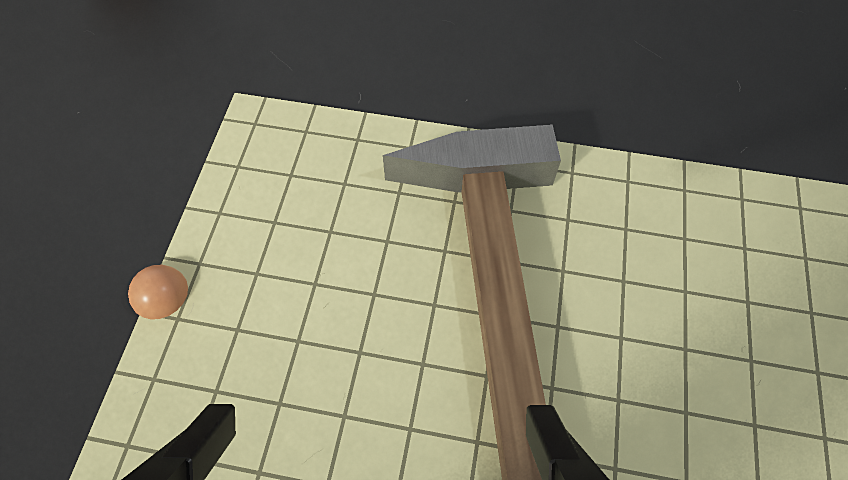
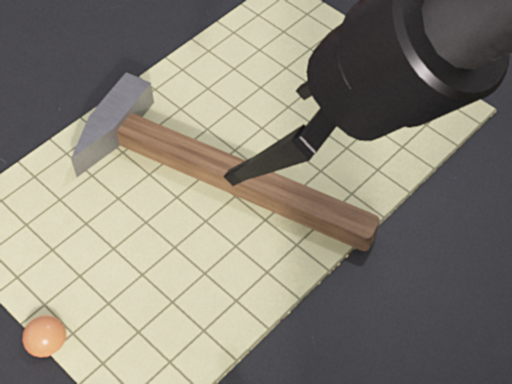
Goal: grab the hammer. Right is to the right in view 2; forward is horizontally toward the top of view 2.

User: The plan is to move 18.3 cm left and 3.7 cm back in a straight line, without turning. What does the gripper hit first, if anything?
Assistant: Nothing
